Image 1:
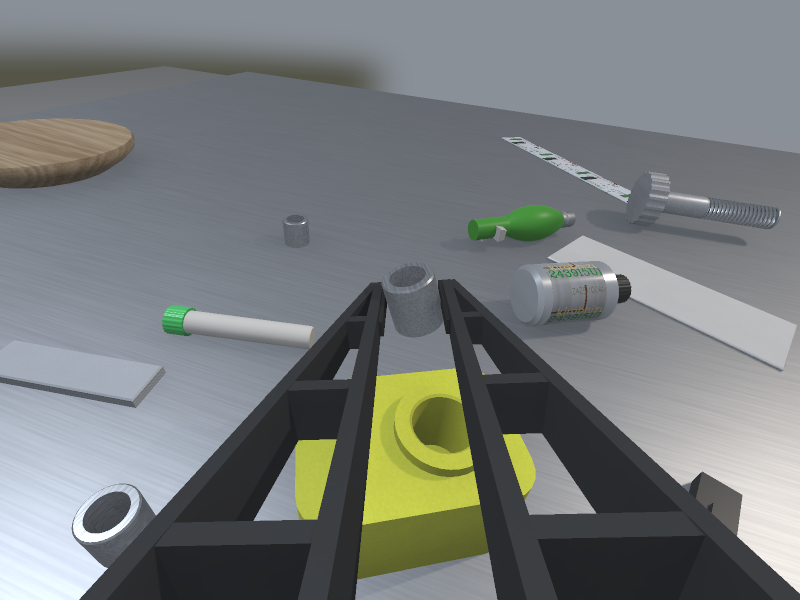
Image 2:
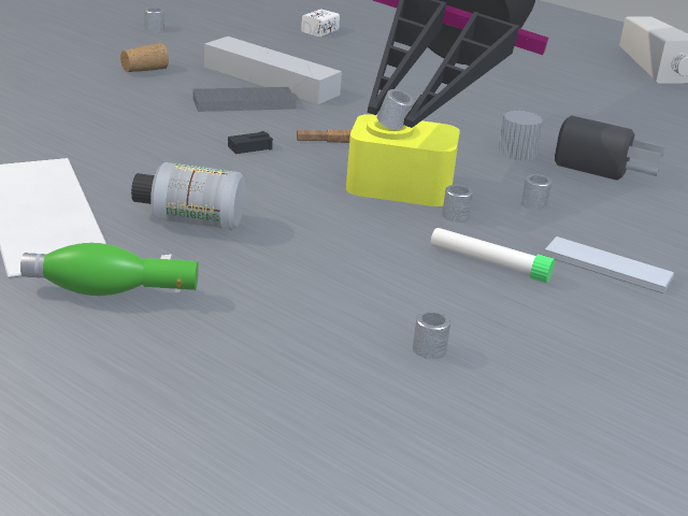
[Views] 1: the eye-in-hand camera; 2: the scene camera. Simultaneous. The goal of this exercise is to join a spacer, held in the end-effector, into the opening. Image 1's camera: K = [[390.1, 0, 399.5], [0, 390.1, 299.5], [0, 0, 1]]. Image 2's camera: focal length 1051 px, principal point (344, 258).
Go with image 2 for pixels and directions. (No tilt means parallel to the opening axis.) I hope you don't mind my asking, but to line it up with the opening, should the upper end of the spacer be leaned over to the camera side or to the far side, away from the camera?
Far side
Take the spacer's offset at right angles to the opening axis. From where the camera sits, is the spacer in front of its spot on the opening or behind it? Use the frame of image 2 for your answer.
in front
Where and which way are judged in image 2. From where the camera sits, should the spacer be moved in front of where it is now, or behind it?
behind
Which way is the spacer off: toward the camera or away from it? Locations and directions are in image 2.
Toward the camera, 26.7 mm.
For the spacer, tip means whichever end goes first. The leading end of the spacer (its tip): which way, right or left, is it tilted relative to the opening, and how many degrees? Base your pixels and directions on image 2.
Left, 16.3°
